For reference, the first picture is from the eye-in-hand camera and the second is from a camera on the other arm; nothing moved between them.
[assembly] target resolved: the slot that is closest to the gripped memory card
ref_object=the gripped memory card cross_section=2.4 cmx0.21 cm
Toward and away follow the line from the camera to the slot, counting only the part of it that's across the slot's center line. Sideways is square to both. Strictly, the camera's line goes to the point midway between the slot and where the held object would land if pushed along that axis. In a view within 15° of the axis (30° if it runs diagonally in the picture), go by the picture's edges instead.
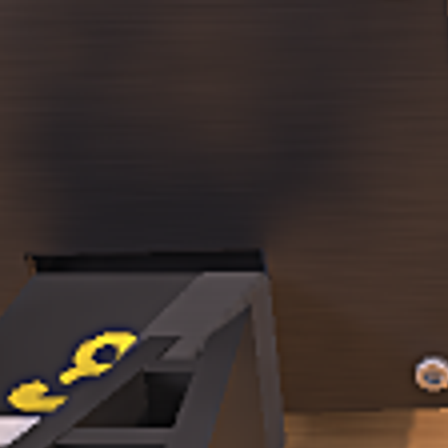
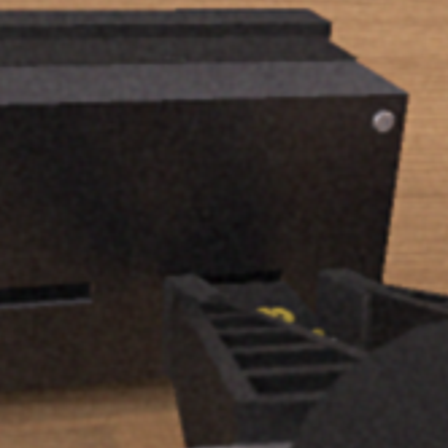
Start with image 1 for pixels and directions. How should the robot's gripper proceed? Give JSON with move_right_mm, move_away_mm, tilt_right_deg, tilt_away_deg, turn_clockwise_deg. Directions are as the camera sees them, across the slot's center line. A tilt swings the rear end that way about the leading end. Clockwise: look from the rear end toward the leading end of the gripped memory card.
{"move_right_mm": -0.3, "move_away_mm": -0.1, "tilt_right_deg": 3, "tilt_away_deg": -1, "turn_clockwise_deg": 0}
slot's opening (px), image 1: [148, 268]
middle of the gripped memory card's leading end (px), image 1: [144, 281]
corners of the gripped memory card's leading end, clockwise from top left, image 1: [34, 273], [251, 273], [254, 289], [39, 289]
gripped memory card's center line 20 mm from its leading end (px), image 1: [81, 380]
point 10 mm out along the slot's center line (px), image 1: [125, 315]
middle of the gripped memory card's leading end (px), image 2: [229, 288]
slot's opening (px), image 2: [225, 283]
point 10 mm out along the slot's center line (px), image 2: [242, 302]
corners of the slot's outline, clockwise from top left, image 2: [167, 279], [283, 271], [281, 286], [166, 294]
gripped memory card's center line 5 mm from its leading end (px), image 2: [237, 298]
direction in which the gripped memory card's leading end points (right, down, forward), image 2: [-0.26, -0.43, 0.86]
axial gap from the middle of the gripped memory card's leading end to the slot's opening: 2.4 mm
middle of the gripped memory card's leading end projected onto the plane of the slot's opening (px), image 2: [225, 284]
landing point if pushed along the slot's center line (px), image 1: [150, 270]
